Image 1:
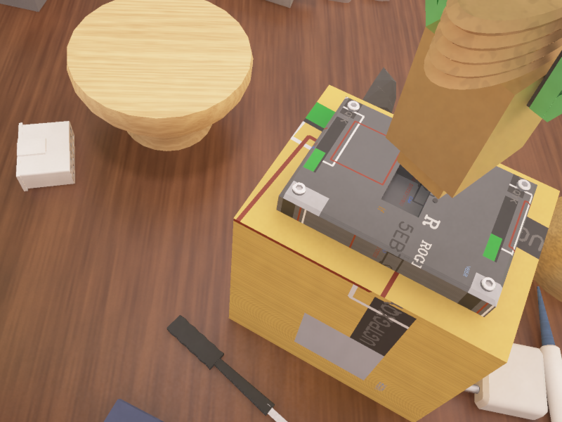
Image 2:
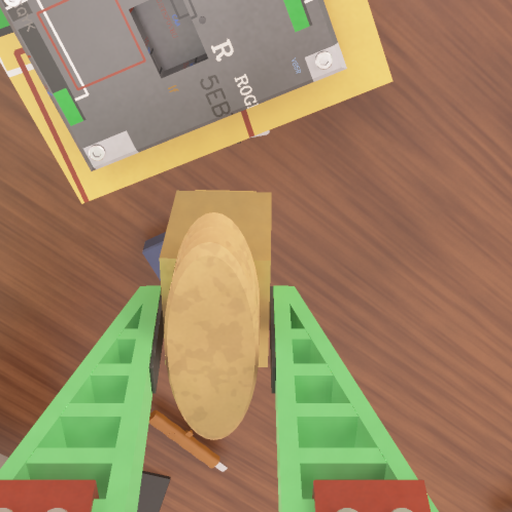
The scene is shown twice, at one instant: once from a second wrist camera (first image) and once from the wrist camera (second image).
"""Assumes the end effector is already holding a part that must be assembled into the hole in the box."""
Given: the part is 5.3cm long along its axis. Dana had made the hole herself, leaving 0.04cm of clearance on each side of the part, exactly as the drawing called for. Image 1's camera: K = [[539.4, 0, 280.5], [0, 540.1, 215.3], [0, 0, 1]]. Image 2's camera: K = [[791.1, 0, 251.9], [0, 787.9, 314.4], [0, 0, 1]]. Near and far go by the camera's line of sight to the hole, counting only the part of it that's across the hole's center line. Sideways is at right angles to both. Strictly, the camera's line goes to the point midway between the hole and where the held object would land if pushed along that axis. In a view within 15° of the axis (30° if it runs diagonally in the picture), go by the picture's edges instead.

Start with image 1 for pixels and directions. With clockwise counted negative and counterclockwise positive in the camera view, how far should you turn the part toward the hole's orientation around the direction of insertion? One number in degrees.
+23°
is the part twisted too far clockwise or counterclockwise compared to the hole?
clockwise
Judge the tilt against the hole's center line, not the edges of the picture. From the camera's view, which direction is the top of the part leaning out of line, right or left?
Left
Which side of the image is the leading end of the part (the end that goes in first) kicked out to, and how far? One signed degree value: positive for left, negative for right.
-2°
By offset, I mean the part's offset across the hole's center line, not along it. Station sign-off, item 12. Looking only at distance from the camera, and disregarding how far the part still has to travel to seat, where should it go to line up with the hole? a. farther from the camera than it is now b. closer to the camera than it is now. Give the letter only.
a
